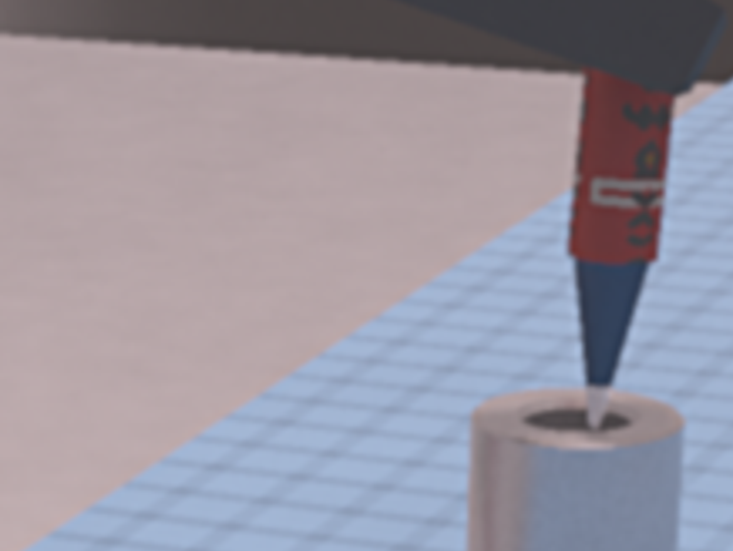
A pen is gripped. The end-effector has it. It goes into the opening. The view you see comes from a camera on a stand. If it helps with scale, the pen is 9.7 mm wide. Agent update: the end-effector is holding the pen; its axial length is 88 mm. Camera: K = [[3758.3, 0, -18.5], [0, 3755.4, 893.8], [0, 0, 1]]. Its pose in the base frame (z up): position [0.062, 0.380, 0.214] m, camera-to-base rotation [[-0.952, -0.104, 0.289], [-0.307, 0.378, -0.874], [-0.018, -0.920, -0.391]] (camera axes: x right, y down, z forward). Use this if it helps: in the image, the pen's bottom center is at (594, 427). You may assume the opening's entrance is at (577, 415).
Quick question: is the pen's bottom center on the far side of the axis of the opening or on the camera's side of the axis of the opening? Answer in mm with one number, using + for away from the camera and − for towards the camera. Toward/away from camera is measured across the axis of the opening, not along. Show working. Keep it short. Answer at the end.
Bottom at (594, 427), opening at (577, 415)
Gap along the axis ≈ 0.2 mm
Pushed straight in, it lands at (594, 429)
Its miss has a component of 13.5 px towards the camera
Scale that way ≈ 2.54 px/mm
Offset = 13.5 / 2.54 = 5.3 mm
=> -5.3
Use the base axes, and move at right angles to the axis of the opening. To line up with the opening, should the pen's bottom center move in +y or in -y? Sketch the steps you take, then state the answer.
Move right ≈ -1.9 mm, along [-0.99, -0.15, 0.00]
Move away from the camera ≈ 5.3 mm, along [0.15, -0.99, 0.00]
y: -1.9 × -0.15 + 5.3 × -0.99 = -5.0 mm
=> -y
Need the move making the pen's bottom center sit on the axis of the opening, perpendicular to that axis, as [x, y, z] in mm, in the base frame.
[2.6, -5.0, 0.0]
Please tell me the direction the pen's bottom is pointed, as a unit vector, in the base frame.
[0.04, 0.10, -0.99]
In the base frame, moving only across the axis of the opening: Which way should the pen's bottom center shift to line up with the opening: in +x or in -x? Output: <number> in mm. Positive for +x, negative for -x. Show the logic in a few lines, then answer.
Move right ≈ -1.9 mm, along [-0.99, -0.15, 0.00]
Move away from the camera ≈ 5.3 mm, along [0.15, -0.99, 0.00]
x: -1.9 × -0.99 + 5.3 × 0.15 = 2.7 mm
=> +2.7
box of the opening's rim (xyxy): [522, 400, 632, 430]
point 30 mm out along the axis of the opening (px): (589, 140)
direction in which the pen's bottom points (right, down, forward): [-0.05, 0.95, 0.31]
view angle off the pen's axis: 80 degrees
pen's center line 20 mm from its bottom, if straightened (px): (603, 243)
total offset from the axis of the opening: 5.6 mm
